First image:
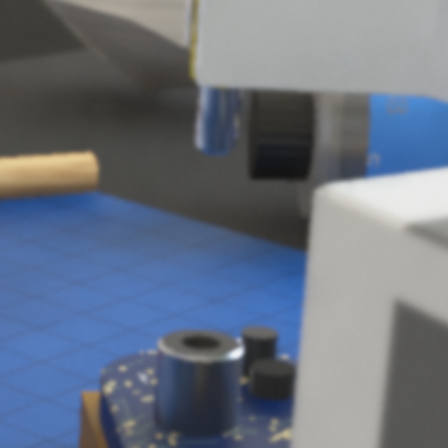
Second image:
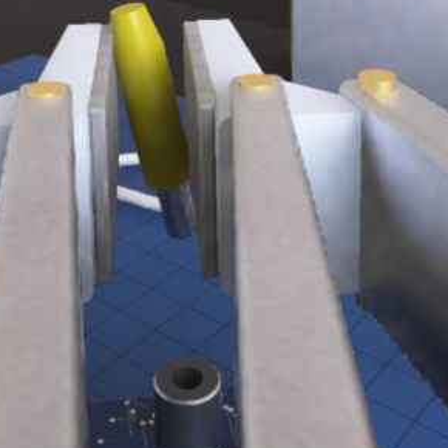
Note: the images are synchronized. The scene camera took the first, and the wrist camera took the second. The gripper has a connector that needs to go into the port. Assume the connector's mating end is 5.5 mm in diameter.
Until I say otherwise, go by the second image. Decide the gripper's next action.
Tilt the connector's upper end 11.4 degrees to the right, pivoting on its bottom. Then guide it straight in.
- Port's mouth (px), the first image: (200, 343)
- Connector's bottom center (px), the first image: (214, 148)
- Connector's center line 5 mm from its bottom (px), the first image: (218, 115)
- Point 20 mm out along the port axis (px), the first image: (210, 207)
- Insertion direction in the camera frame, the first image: [-0.04, 0.91, 0.41]
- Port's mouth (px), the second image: (187, 378)
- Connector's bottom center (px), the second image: (183, 233)
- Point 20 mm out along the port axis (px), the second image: (184, 276)
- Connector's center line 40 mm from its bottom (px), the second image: (129, 17)
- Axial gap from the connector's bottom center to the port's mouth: 28.3 mm
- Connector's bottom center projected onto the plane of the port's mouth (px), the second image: (187, 378)
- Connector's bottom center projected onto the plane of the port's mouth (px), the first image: (201, 342)
